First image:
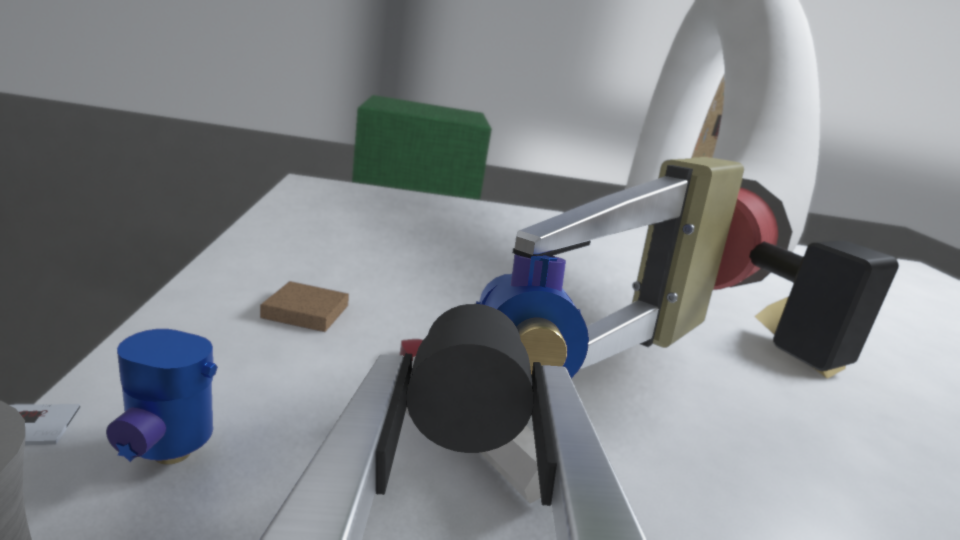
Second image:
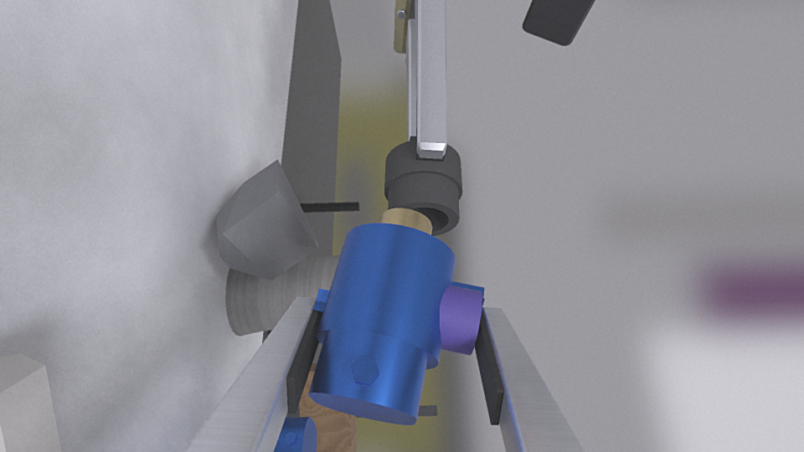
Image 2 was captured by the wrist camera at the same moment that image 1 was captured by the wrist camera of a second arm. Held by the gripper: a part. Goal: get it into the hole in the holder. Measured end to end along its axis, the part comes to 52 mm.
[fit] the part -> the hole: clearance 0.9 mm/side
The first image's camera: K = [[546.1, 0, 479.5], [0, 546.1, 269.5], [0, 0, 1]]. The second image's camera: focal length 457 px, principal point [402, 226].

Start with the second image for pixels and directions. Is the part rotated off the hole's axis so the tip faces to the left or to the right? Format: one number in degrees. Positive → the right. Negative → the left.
10.7

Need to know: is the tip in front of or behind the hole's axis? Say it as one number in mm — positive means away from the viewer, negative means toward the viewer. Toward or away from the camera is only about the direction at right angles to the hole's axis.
-19.2

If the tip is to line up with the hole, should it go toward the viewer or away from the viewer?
Away
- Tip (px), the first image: [540, 353]
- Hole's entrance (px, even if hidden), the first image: [473, 346]
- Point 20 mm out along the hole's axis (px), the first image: [475, 313]
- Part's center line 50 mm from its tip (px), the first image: [524, 309]
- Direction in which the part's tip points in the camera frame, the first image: [0.01, 0.17, -0.98]
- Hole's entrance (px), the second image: [423, 220]
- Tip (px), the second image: [406, 221]
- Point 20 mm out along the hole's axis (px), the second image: [423, 275]
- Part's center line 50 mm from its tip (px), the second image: [365, 401]
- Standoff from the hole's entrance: 11.5 mm
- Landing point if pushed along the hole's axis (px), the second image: [407, 188]
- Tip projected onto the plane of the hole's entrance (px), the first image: [543, 375]

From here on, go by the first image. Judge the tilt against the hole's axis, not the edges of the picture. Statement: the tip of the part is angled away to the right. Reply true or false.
true
